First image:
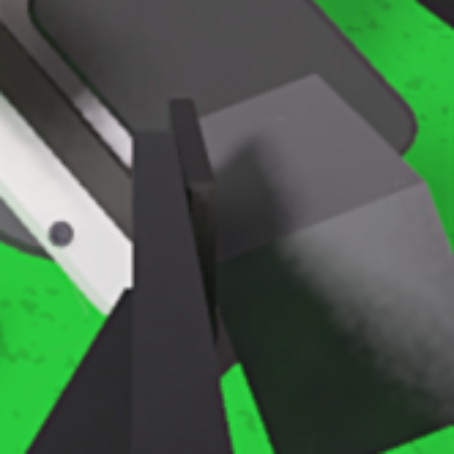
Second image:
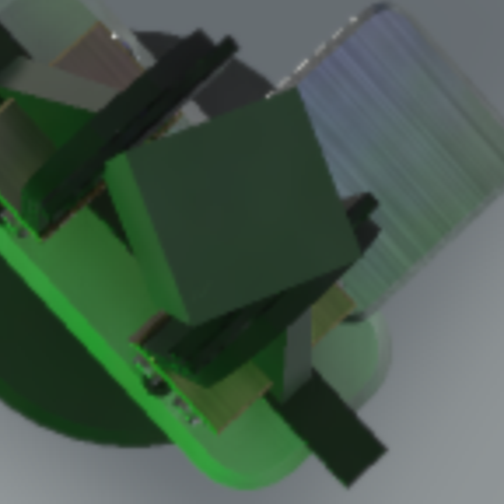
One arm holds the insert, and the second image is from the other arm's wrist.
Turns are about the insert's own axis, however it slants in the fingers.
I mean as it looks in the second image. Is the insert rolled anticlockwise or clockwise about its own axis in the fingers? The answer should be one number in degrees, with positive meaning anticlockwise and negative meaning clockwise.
-21

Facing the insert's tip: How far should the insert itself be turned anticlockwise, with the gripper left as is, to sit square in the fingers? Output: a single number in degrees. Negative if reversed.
21
